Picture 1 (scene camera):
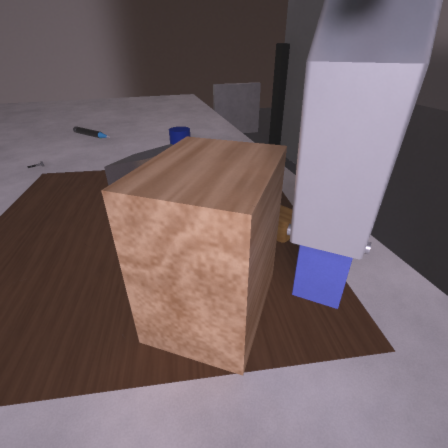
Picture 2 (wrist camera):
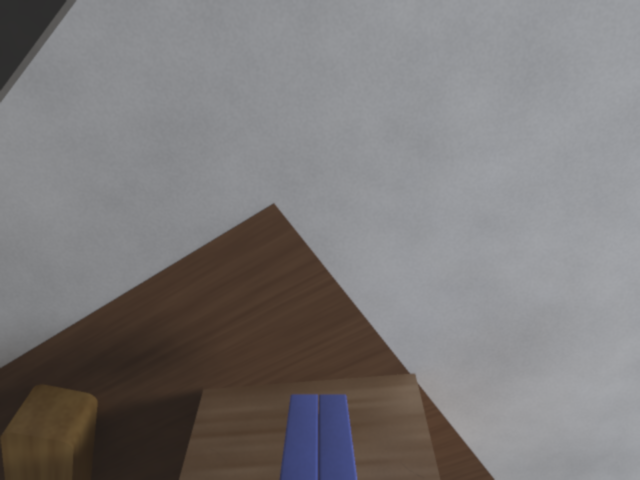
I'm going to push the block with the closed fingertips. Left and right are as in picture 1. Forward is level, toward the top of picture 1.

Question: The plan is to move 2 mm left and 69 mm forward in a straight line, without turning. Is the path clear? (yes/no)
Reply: no
